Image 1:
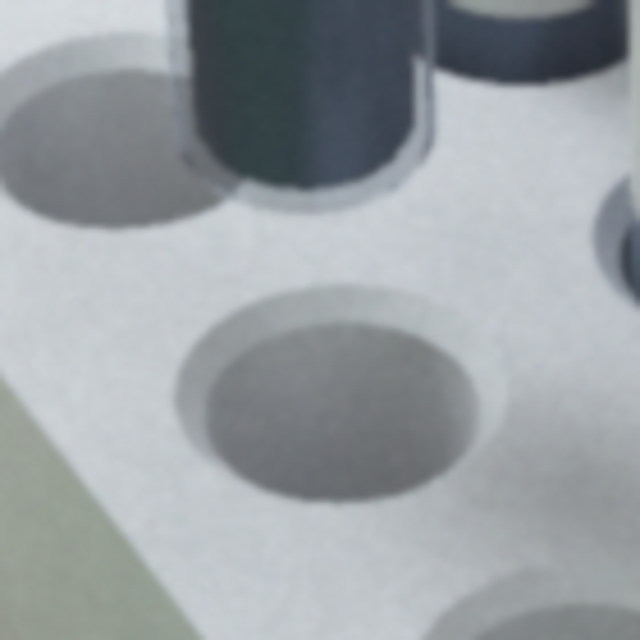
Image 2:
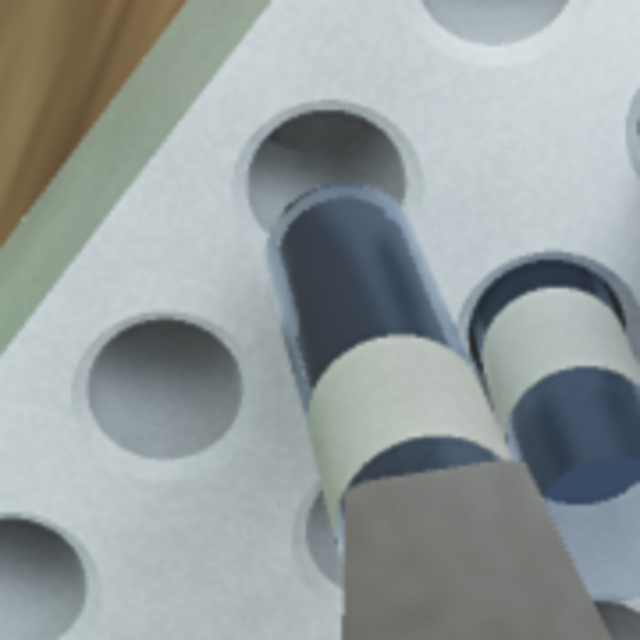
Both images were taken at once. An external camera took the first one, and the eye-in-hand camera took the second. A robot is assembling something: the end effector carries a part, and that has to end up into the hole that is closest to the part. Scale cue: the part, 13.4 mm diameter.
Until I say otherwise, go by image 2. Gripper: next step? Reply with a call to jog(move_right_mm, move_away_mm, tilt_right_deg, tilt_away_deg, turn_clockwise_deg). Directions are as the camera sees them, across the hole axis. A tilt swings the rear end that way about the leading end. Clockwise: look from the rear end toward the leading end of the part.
jog(-0.2, 1.1, -3, 0, 0)
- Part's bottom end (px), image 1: (306, 145)
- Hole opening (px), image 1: (341, 391)
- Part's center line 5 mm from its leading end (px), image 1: (302, 63)
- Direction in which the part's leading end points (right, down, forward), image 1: [-0.05, 0.70, 0.71]
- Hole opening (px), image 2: (327, 190)
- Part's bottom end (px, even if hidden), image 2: (340, 251)
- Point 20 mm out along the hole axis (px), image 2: (343, 281)
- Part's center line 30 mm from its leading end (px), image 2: (392, 406)
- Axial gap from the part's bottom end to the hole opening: 16 mm
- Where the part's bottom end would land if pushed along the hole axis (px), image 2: (327, 179)
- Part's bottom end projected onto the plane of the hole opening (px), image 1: (322, 386)
